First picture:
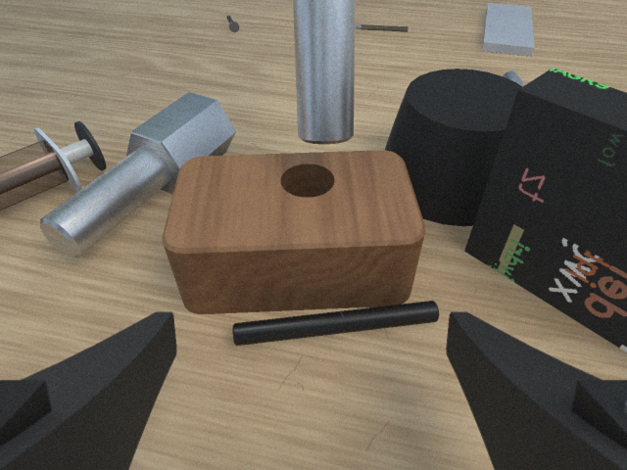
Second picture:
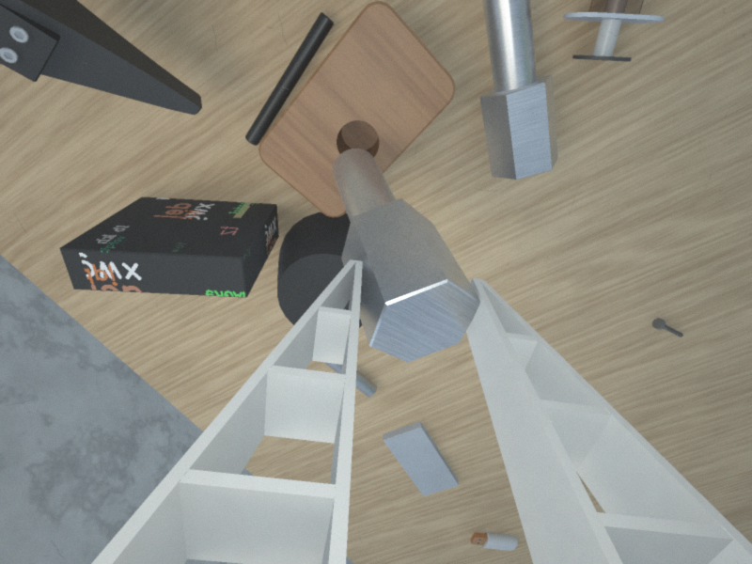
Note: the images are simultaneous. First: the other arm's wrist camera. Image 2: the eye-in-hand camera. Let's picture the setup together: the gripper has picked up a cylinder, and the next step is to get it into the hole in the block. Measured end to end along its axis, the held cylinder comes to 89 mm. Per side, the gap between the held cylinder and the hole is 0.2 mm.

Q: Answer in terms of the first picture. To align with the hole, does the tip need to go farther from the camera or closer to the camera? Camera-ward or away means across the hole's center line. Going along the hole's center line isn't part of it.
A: Closer

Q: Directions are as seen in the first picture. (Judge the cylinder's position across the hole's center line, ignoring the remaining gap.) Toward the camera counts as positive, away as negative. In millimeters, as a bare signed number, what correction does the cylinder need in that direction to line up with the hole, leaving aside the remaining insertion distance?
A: 4

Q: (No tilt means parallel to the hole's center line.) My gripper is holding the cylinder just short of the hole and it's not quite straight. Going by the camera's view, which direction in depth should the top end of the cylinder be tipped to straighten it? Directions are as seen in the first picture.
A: Toward the camera

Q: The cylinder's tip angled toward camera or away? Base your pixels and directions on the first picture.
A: toward

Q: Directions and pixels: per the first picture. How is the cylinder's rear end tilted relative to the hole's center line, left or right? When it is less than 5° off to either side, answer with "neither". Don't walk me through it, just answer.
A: neither

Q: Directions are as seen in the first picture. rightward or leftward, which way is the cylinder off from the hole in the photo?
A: rightward

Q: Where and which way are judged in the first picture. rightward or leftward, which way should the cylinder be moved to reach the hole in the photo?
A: leftward
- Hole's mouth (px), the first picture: (307, 179)
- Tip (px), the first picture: (325, 138)
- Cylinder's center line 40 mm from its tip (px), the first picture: (324, 3)
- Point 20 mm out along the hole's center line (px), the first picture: (306, 129)
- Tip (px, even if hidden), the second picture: (353, 167)
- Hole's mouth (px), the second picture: (357, 143)
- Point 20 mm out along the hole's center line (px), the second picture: (356, 153)
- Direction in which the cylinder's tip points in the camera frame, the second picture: [-0.26, -0.67, 0.70]
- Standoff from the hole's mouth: 0.014 m
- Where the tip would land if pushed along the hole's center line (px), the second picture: (355, 160)
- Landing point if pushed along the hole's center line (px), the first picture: (325, 172)
